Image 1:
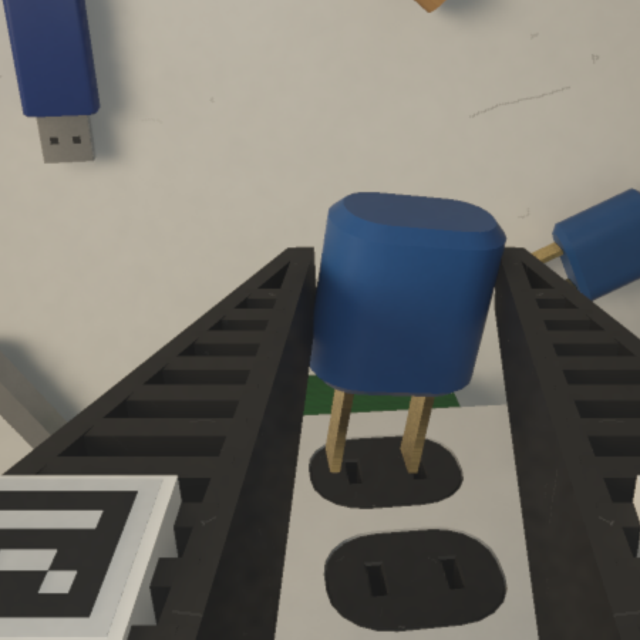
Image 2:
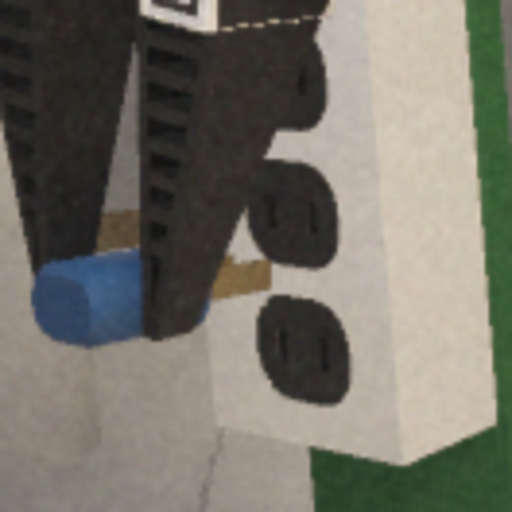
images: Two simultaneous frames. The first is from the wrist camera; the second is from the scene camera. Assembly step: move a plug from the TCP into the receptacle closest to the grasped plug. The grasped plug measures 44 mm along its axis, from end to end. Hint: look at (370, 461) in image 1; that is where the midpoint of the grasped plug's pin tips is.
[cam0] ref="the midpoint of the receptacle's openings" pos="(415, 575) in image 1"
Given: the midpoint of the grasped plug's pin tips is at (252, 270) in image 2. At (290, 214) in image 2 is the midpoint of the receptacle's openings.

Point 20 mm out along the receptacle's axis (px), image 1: (421, 474)
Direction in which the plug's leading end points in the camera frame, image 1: [-0.18, 0.87, 0.45]
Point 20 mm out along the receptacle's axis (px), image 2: (219, 236)
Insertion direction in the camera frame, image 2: [0.60, -0.11, 0.79]
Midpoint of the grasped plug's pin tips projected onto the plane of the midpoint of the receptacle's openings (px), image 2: (315, 250)
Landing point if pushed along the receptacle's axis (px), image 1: (367, 549)
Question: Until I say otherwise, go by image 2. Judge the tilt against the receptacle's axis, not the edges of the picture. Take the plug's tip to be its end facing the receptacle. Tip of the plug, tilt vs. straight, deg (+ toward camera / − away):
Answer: 5°
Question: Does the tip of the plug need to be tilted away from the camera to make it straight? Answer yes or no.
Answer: yes
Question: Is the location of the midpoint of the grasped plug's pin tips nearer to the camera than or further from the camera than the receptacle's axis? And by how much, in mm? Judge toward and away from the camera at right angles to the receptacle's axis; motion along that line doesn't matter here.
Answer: Nearer, 4.5 mm
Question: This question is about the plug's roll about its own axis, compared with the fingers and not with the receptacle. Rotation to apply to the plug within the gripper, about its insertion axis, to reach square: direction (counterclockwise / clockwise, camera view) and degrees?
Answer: clockwise, 12°
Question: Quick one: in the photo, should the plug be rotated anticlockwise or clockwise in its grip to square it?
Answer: It should be rotated clockwise in its grip.
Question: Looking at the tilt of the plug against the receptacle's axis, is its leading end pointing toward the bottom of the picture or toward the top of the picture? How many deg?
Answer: Down, 6°
